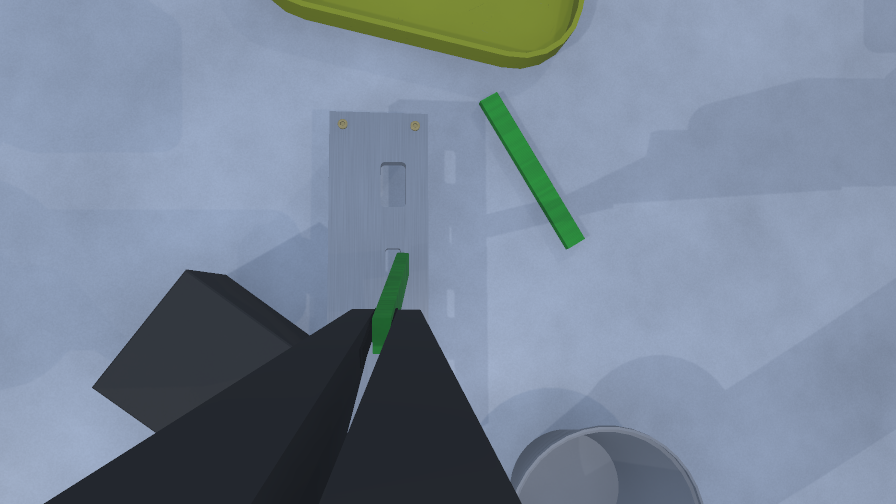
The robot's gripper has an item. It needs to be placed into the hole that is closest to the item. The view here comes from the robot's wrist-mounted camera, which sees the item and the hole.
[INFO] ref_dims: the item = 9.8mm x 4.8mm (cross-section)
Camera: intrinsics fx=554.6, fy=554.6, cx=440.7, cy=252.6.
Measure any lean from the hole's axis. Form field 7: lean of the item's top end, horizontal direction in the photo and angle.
Left, 5.4°
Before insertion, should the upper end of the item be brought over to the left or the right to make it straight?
right
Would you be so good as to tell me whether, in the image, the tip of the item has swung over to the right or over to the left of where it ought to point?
It has swung 5.4° over to the right.
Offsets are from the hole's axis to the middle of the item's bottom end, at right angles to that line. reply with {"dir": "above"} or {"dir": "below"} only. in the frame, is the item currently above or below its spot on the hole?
{"dir": "below"}
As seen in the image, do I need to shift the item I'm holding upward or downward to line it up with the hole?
upward
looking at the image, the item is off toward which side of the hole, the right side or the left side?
the right side
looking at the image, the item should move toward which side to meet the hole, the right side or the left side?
the left side
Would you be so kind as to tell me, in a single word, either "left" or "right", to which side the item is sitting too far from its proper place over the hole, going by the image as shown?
right
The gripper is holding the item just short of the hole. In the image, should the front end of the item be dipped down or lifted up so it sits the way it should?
down
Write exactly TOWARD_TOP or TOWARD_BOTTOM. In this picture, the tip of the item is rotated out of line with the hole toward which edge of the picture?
TOWARD_TOP
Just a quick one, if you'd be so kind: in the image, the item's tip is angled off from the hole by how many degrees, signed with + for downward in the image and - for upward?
-15.7°
